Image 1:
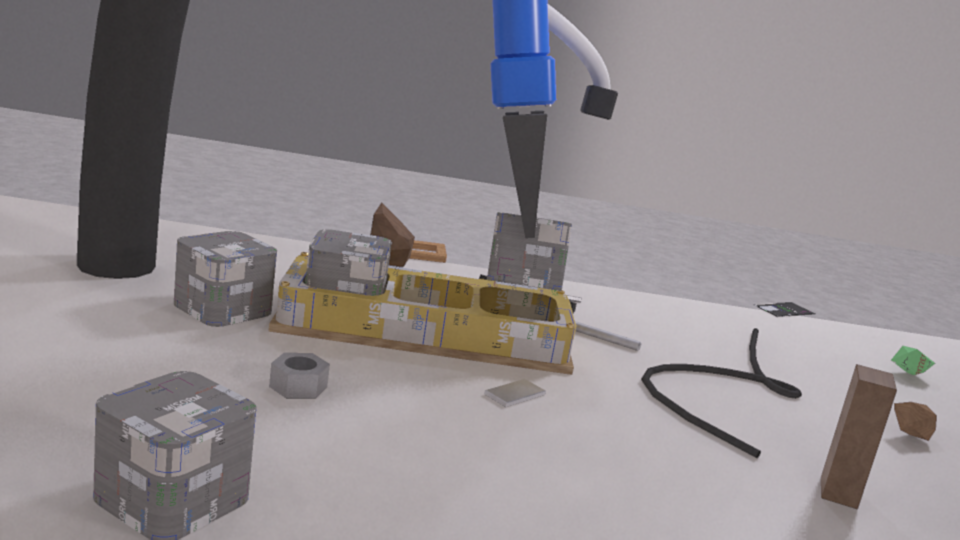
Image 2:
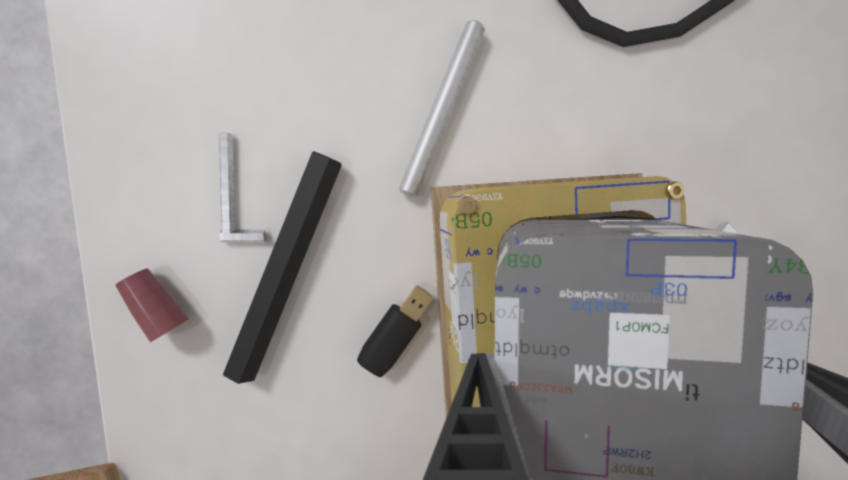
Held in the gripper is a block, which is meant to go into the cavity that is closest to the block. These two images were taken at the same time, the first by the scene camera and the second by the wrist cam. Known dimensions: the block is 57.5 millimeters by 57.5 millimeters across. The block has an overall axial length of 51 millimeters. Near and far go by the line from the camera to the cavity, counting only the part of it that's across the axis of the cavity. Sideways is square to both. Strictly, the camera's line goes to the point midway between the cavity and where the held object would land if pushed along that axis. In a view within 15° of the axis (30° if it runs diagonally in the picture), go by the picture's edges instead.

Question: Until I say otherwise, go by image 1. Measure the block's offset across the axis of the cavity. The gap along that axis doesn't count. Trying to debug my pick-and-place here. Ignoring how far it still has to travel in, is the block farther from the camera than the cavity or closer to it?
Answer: Farther
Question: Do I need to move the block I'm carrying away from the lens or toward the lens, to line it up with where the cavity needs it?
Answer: I need to move it toward the lens.
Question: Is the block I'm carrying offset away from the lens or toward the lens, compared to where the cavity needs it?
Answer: It's offset away from the lens.
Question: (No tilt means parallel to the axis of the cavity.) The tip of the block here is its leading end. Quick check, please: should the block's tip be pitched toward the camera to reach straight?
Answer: No
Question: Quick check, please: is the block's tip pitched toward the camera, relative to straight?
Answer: Yes
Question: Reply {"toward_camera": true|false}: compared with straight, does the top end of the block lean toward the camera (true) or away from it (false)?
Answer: {"toward_camera": false}
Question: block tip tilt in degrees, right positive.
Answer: 2
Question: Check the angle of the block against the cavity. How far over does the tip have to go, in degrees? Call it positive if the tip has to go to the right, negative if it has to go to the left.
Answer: -2°
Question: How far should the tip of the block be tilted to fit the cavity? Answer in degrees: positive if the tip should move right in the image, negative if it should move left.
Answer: -2°
